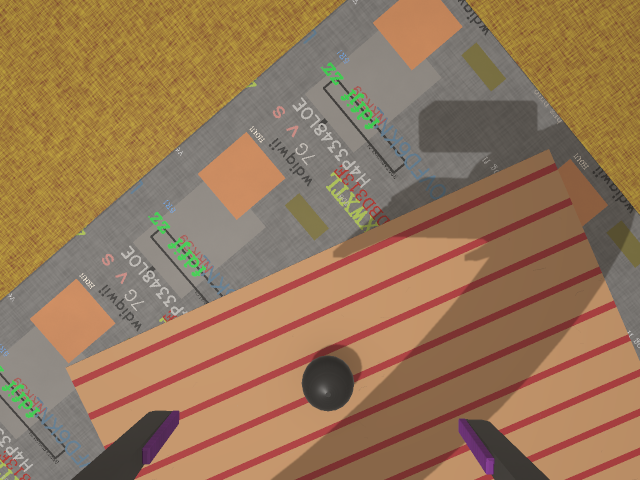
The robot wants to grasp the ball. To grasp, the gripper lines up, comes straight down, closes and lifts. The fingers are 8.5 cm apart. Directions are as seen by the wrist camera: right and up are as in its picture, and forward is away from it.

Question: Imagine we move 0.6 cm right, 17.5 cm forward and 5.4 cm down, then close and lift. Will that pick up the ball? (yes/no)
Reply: yes

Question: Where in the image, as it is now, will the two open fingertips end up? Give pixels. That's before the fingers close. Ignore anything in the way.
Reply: (272, 378) and (381, 381)

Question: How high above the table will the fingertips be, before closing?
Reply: 0.6 cm

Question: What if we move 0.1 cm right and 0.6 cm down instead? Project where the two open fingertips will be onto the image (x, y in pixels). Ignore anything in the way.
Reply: (181, 435) and (459, 443)

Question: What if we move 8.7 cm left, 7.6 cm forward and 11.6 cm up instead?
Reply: (65, 118) and (231, 122)

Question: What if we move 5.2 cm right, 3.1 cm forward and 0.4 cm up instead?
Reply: (342, 368) and (561, 374)

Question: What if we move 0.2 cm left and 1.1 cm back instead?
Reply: (156, 435) and (463, 443)

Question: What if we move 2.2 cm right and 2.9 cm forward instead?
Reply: (264, 380) and (486, 386)

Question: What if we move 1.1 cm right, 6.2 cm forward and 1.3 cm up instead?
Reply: (251, 325) and (431, 330)
